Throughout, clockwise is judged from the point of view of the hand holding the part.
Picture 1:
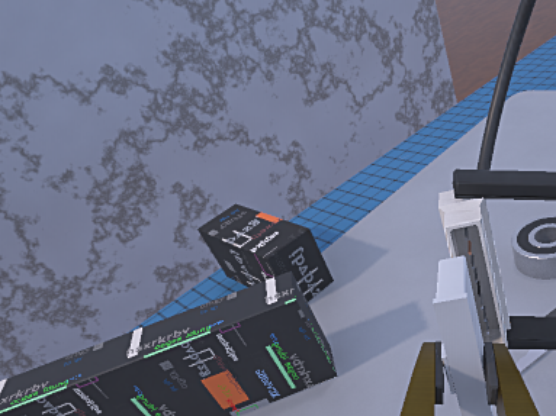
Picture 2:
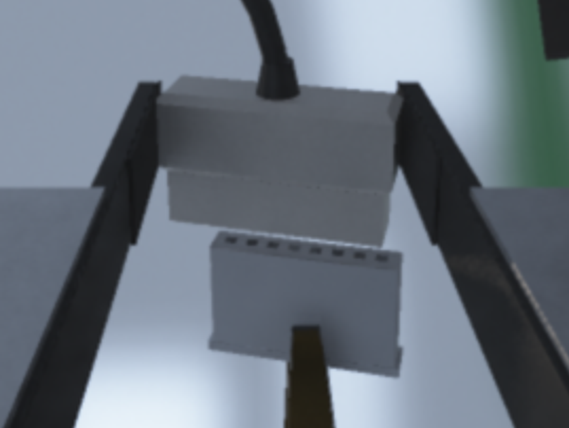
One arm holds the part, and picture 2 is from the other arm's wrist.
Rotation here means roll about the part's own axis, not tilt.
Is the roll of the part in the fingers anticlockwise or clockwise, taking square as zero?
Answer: Anticlockwise
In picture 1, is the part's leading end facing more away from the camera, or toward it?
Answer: Away
